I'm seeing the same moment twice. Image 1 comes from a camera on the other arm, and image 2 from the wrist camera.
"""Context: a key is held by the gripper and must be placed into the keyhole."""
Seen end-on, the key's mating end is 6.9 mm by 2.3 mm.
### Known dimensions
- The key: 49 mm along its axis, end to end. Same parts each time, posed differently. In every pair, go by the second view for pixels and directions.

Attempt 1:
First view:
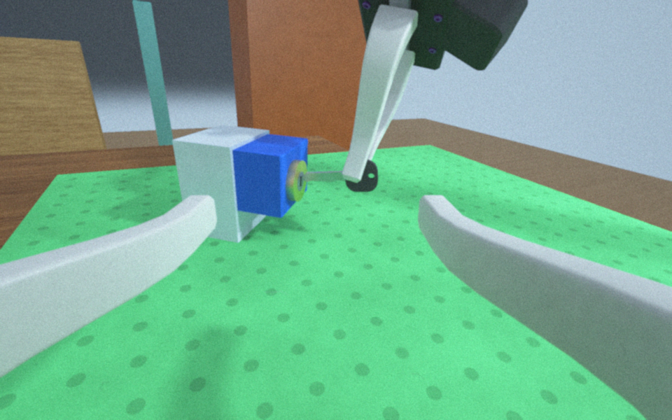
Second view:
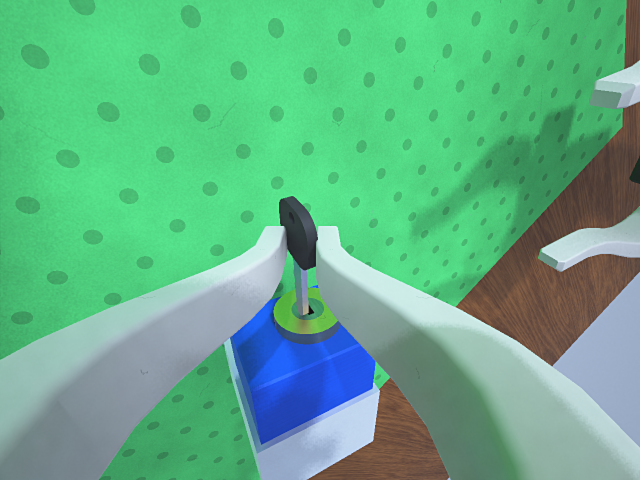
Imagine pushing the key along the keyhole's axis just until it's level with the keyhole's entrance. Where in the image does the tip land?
(302, 313)

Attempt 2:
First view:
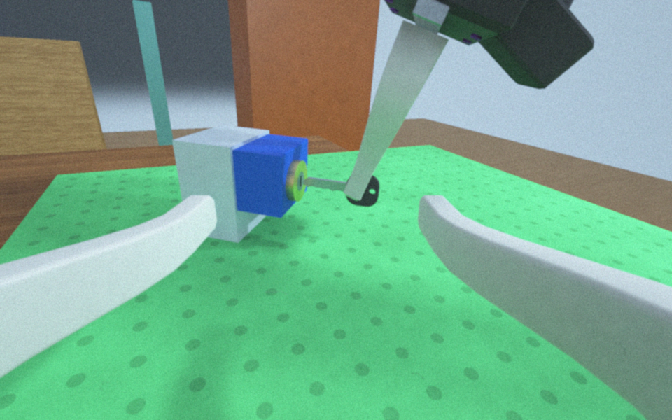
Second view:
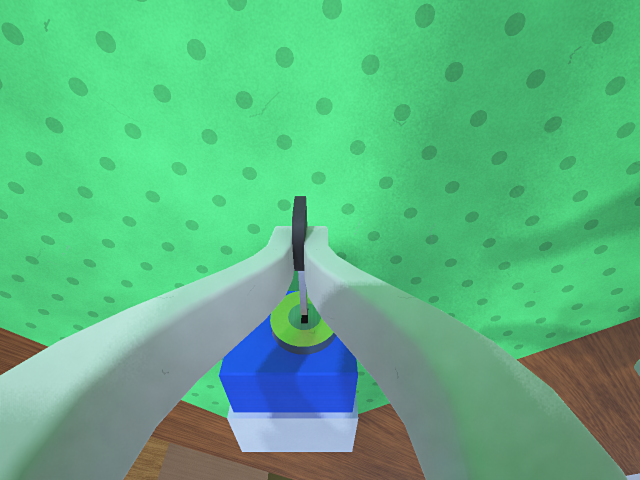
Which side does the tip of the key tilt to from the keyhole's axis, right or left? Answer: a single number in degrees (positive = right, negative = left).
0
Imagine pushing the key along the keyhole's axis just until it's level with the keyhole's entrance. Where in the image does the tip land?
(304, 316)

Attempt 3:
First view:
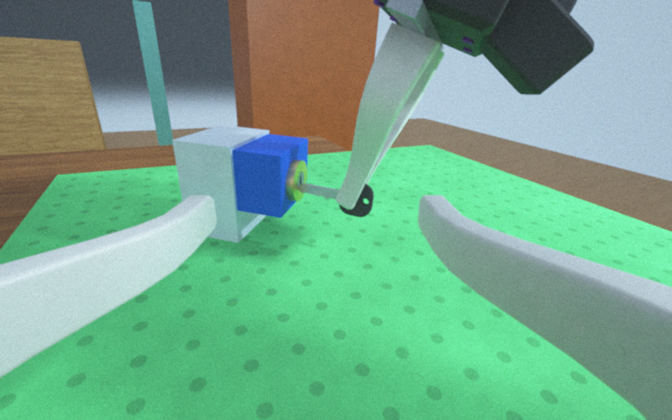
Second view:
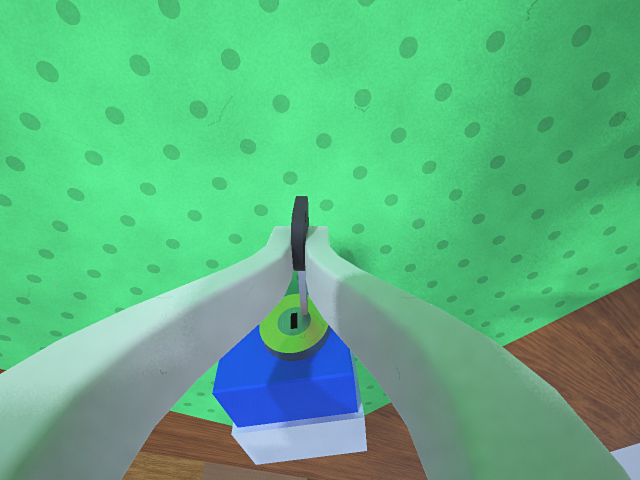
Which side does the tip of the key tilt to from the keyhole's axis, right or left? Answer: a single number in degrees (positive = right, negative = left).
-7
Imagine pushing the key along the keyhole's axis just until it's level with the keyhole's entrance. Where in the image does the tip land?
(304, 313)

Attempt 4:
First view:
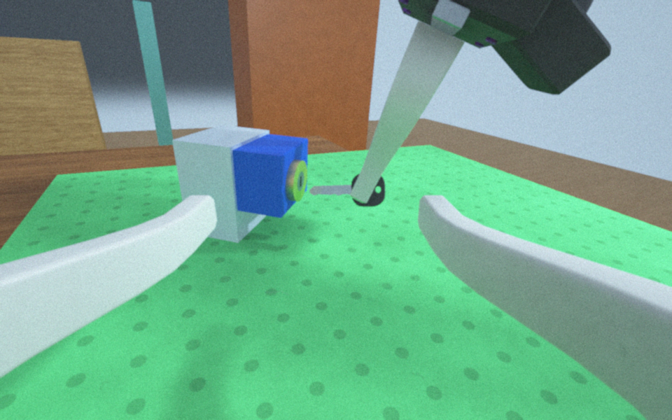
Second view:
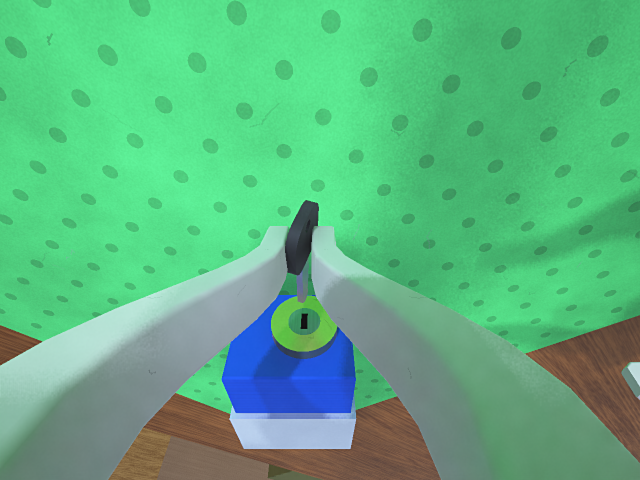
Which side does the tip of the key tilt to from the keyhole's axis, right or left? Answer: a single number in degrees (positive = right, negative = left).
-1
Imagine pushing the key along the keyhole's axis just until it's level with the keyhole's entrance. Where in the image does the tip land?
(303, 308)

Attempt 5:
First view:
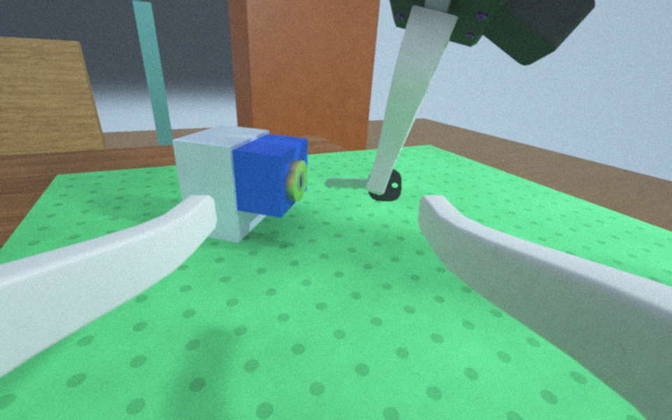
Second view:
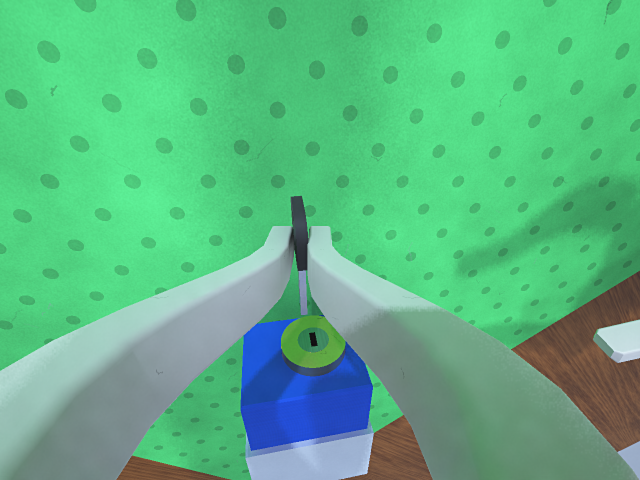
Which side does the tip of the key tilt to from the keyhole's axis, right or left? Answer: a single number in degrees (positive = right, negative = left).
0
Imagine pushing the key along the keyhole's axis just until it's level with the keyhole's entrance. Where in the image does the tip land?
(305, 339)

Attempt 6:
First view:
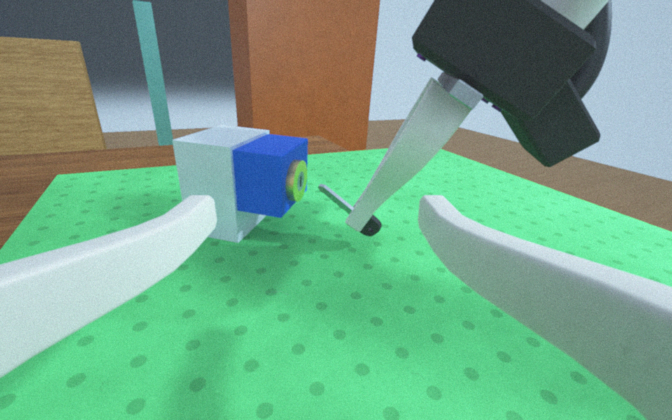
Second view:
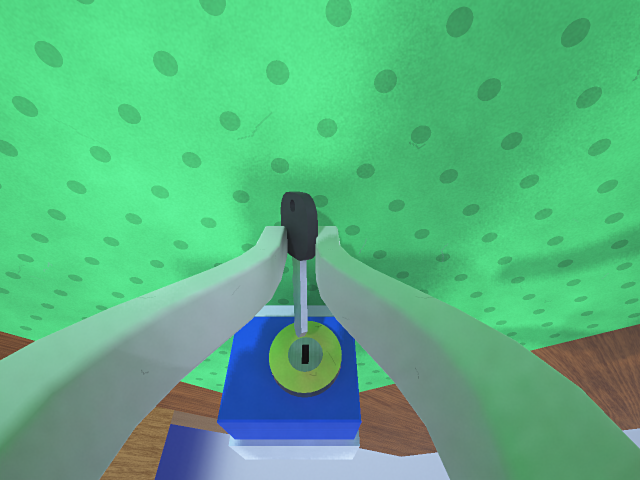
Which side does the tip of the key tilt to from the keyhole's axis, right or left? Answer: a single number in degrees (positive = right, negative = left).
-4
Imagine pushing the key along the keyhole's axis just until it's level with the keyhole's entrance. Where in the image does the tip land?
(301, 349)
